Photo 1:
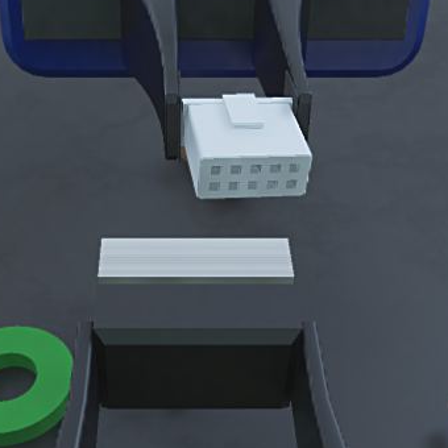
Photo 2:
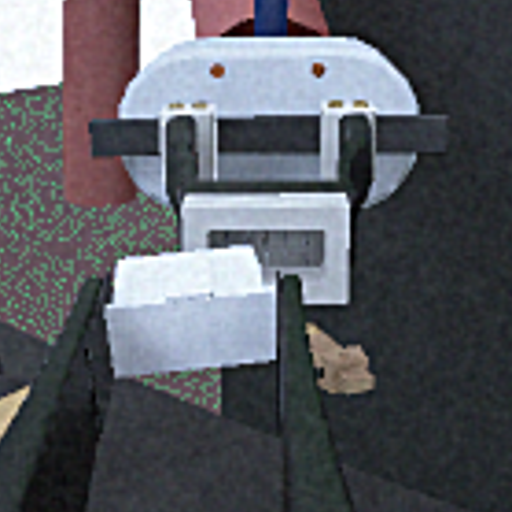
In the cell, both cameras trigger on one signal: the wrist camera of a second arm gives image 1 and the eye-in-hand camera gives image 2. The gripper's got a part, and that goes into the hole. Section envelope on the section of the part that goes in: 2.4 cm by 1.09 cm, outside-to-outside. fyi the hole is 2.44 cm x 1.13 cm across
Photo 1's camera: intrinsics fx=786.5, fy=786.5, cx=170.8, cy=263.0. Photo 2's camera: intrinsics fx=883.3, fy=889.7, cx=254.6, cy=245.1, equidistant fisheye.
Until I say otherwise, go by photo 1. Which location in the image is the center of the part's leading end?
x=254, y=177
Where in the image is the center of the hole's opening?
x=193, y=279
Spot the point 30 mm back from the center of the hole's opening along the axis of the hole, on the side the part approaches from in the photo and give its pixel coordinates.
x=190, y=185
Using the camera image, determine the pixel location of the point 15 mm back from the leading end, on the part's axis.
x=241, y=138
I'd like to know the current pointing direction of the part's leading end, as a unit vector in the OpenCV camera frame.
[0.12, 0.67, -0.73]
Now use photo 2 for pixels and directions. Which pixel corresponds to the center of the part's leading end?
x=188, y=281
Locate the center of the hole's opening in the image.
x=265, y=256
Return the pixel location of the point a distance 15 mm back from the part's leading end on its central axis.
x=191, y=315
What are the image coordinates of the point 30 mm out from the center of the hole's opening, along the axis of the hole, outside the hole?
x=264, y=314
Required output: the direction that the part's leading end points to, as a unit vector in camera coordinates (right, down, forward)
[-0.10, -0.32, 0.94]
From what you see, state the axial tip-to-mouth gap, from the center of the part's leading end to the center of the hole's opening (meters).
0.0263
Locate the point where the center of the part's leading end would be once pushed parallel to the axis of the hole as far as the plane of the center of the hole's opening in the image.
x=200, y=234
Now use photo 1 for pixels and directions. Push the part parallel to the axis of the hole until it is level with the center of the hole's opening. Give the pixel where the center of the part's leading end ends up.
x=265, y=261
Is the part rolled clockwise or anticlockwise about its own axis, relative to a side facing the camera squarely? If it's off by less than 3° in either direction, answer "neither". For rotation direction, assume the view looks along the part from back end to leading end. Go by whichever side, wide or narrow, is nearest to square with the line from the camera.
anticlockwise
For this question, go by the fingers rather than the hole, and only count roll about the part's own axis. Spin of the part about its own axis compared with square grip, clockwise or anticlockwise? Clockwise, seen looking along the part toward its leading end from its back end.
anticlockwise
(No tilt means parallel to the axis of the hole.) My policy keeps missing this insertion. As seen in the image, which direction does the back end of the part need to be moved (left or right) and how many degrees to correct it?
Right, 7 degrees
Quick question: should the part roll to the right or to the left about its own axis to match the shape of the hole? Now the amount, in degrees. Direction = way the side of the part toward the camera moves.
3° left
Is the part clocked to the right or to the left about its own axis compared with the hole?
right
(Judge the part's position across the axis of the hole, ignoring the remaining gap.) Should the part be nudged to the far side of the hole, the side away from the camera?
Yes
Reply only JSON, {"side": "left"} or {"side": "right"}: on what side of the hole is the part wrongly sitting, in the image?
{"side": "right"}
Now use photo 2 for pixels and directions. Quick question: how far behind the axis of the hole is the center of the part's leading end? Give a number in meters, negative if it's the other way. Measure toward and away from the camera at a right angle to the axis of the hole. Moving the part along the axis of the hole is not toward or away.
-0.0027
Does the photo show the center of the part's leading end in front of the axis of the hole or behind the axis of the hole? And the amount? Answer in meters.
0.0027 m in front
